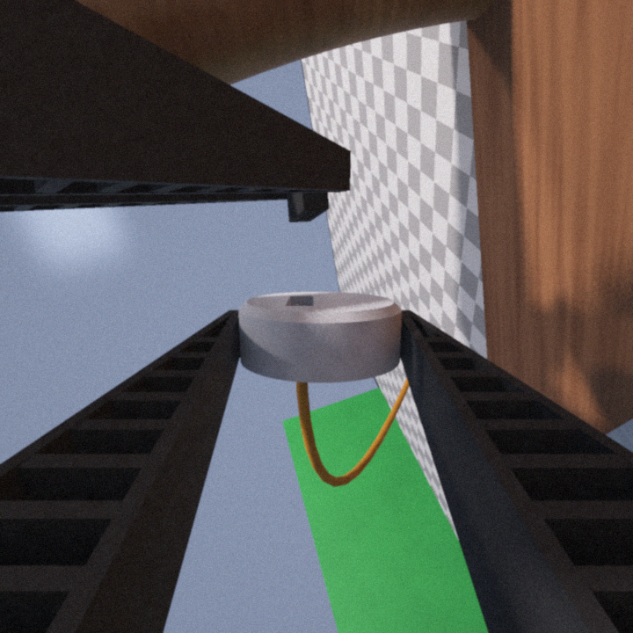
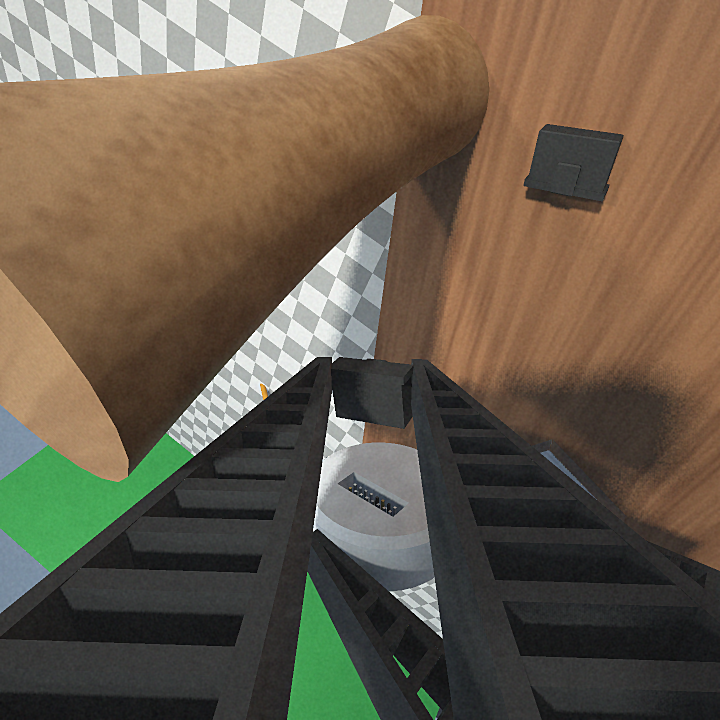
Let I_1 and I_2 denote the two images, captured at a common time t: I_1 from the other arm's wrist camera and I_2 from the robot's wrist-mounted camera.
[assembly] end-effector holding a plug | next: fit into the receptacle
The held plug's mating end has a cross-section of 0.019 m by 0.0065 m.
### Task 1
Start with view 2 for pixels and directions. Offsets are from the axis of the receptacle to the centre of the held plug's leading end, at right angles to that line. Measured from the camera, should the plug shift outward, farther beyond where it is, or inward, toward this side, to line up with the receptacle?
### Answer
Inward
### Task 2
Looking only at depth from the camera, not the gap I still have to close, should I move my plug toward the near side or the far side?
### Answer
Toward the near side.
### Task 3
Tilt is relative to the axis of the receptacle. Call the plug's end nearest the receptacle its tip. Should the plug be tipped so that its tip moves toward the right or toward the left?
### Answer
Its tip should move toward the left.
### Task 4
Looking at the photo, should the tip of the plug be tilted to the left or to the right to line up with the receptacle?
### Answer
To the left.
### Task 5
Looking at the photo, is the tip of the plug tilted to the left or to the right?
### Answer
To the right.
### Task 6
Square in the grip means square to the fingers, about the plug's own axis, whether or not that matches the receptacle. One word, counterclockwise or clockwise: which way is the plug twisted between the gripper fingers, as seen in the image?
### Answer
clockwise
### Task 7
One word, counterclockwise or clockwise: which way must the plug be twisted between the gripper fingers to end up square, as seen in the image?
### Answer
counterclockwise
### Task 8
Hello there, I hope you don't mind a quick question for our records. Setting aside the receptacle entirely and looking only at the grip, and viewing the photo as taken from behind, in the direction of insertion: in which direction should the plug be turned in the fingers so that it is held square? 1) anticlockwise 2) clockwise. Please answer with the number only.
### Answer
1
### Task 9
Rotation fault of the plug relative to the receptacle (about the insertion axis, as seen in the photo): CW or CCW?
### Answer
CCW
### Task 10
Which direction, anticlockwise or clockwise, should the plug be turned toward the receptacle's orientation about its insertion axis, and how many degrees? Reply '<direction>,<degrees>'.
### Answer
clockwise,15
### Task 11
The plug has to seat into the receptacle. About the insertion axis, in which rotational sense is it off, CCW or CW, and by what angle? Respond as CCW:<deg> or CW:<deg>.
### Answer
CCW:15
